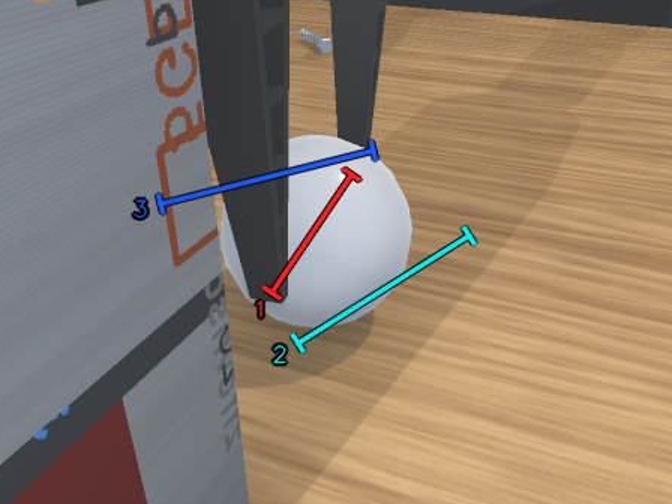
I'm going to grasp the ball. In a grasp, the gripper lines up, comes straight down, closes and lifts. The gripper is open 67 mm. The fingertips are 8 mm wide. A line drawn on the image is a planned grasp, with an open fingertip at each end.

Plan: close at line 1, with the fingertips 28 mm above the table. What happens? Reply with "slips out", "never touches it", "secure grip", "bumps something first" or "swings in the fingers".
secure grip
